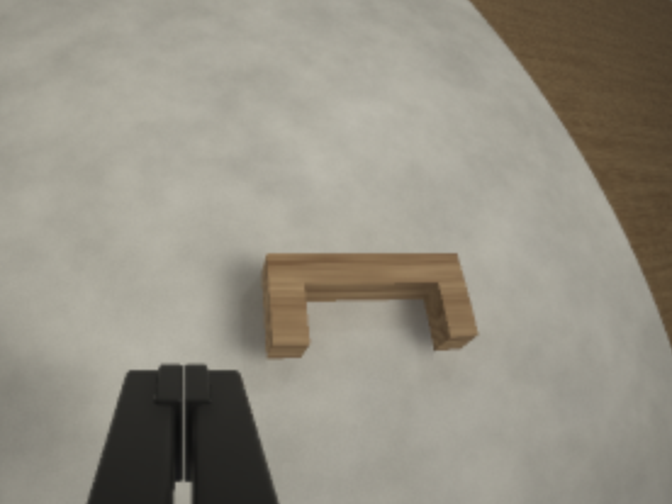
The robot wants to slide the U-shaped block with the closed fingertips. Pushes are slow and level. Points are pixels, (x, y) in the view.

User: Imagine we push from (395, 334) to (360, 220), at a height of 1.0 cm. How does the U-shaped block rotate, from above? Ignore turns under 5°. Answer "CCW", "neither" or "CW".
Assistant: CCW
